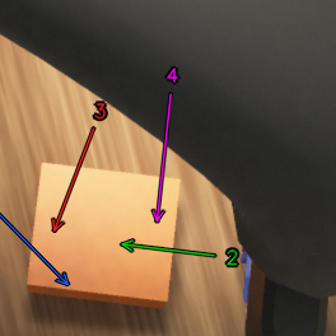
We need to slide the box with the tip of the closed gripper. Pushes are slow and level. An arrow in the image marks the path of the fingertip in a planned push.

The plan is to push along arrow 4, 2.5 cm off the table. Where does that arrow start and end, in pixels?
From (170, 93) to (157, 221)

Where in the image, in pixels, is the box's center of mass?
(102, 236)

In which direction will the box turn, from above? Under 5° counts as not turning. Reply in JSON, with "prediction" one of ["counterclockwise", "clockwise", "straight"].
{"prediction": "clockwise"}
